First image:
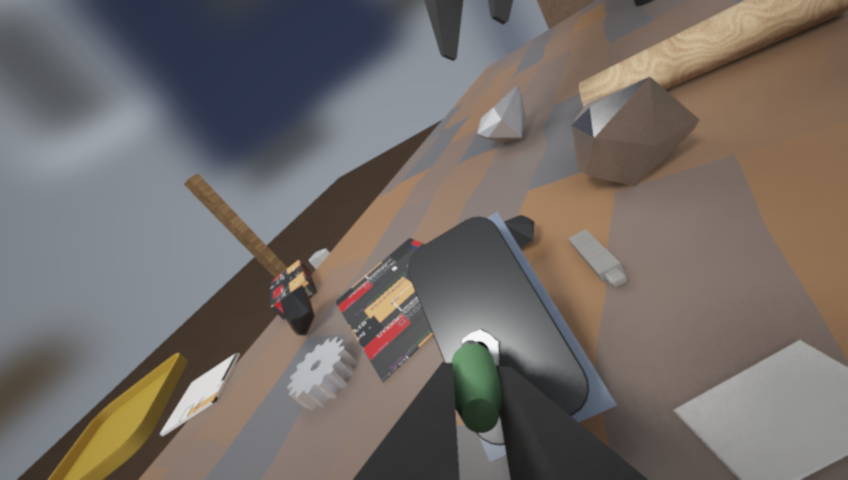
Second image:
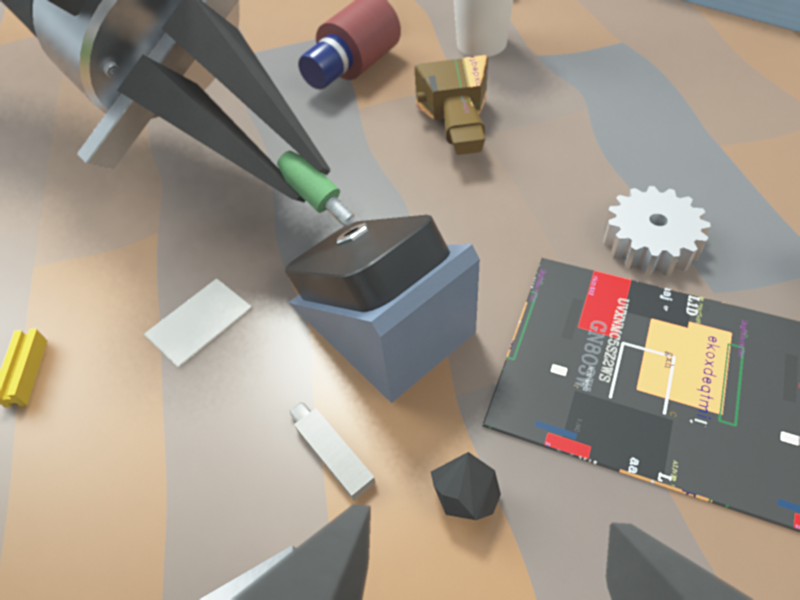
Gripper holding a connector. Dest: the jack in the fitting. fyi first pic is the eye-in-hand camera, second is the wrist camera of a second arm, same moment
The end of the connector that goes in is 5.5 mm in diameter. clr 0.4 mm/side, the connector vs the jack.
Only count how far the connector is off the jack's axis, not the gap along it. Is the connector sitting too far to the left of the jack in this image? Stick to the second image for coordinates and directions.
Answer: No

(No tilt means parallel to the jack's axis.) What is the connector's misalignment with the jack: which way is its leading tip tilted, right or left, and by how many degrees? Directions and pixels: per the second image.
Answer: Right, 16 degrees

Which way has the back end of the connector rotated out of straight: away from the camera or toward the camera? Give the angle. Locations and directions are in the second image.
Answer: Away from the camera, 29°

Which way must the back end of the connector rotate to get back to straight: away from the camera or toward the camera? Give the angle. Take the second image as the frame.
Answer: Toward the camera, 29°

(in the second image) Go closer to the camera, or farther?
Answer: Farther.

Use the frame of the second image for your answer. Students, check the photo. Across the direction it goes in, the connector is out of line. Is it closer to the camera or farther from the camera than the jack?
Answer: Closer
